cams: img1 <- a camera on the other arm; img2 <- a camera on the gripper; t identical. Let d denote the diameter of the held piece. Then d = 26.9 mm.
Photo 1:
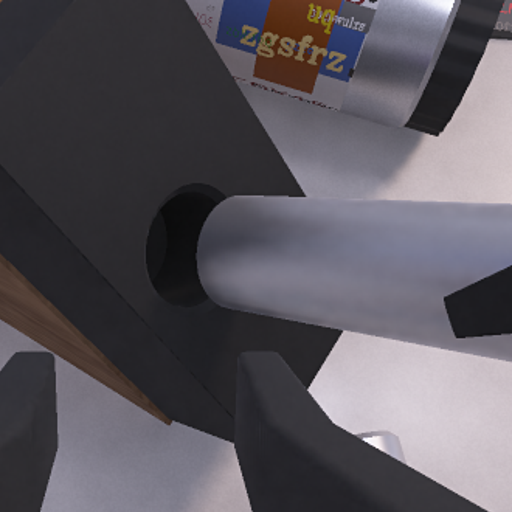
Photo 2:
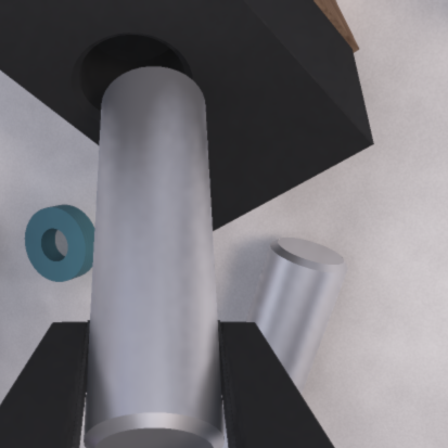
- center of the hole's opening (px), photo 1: [195, 251]
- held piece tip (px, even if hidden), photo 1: [232, 252]
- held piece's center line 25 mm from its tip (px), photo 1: [314, 261]
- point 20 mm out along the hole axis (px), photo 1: [256, 258]
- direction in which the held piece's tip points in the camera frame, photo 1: [-0.63, -0.18, 0.76]
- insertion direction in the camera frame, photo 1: [-0.63, -0.18, 0.76]
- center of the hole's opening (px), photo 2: [132, 85]
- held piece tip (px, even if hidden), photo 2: [153, 103]
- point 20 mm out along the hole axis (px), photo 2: [131, 138]
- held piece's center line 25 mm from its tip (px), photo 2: [153, 174]
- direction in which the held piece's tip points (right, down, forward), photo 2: [0.00, -0.83, 0.55]
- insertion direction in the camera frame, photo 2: [0.00, -0.83, 0.55]
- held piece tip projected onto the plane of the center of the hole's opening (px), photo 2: [153, 86]
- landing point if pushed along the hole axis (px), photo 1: [212, 249]
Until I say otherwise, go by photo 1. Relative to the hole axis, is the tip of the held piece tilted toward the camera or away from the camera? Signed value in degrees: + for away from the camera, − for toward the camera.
0
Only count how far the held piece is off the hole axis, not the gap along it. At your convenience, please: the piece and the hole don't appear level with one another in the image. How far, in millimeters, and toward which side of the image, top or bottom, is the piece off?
Toward the top, 1 mm
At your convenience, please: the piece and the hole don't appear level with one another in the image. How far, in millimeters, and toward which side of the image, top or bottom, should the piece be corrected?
Toward the bottom, 1 mm
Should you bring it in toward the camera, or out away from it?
In toward the camera
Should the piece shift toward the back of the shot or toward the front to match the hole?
Toward the front
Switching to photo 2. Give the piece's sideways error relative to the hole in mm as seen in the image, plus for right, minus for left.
+6 mm
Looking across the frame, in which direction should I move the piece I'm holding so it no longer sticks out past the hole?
To the left.
